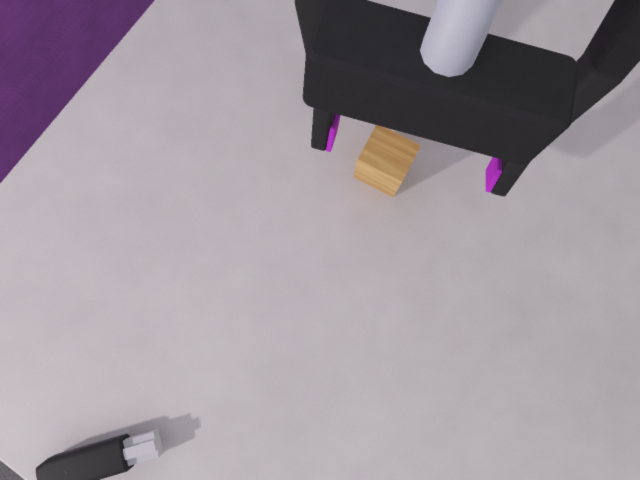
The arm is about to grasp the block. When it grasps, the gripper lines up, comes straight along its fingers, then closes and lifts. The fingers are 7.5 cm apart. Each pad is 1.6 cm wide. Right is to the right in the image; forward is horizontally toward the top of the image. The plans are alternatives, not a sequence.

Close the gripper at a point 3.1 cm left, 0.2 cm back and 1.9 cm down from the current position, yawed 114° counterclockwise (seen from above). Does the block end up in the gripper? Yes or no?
No

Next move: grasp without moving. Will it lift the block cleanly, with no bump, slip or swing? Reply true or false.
true

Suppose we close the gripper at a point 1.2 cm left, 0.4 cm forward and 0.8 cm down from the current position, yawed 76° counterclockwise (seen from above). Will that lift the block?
Yes.

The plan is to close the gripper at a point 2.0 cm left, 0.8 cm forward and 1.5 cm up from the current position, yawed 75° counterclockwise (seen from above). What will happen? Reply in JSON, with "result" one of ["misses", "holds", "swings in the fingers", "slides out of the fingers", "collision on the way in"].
{"result": "misses"}

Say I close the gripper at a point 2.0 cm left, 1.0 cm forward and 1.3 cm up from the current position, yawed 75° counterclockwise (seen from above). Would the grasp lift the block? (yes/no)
no

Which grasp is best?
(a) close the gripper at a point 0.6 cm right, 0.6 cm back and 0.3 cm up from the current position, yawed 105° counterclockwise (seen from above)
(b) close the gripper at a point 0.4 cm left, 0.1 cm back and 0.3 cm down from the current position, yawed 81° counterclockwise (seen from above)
(b)

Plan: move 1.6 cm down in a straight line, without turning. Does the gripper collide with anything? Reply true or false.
false

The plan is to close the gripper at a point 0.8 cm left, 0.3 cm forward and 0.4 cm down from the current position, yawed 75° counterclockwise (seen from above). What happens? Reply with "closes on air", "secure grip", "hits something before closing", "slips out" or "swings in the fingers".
secure grip
